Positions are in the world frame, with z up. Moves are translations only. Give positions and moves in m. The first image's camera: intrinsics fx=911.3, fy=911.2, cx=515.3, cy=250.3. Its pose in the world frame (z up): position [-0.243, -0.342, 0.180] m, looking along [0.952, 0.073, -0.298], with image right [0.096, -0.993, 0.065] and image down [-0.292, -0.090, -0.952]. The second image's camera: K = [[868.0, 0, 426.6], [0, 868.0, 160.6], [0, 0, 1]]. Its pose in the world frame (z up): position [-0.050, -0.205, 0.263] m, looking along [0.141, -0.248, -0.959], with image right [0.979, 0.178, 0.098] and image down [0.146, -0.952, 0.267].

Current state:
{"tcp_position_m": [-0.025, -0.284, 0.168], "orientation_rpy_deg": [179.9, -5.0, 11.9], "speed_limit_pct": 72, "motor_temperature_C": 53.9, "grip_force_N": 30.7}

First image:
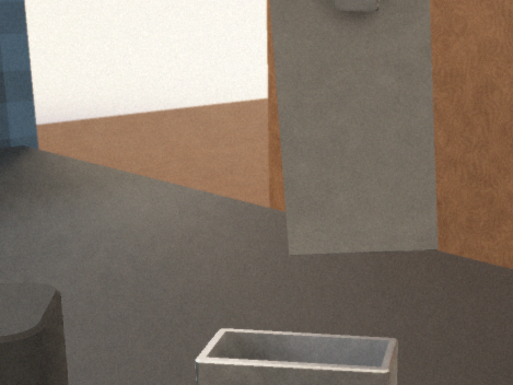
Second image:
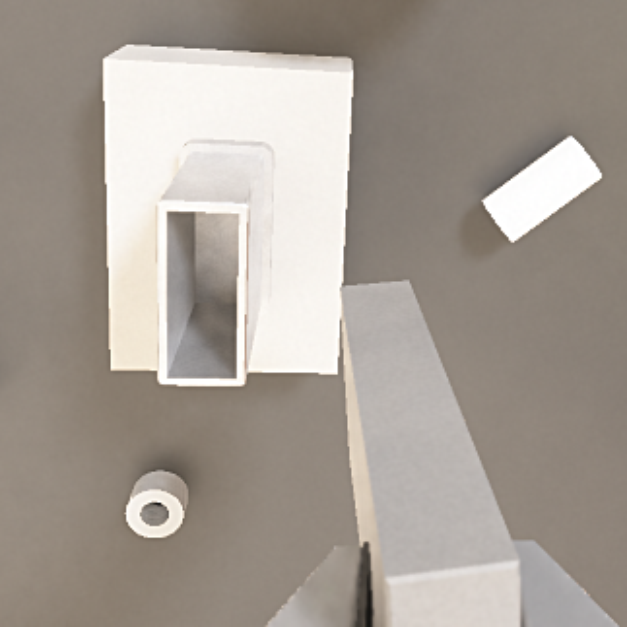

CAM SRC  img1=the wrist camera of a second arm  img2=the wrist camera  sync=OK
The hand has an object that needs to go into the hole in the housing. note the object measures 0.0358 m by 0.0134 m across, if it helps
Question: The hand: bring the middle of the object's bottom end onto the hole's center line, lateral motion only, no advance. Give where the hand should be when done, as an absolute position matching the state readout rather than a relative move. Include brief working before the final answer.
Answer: Now at [-0.025, -0.284, 0.168]
Move by [-0.036, 0.005, 0.000]
x: -0.025 - 0.036 = -0.061
y: -0.284 + 0.005 = -0.279
z: 0.168 + 0.000 = 0.168
Final answer: [-0.061, -0.279, 0.168]
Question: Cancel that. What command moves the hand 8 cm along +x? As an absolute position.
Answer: [0.055, -0.284, 0.168]
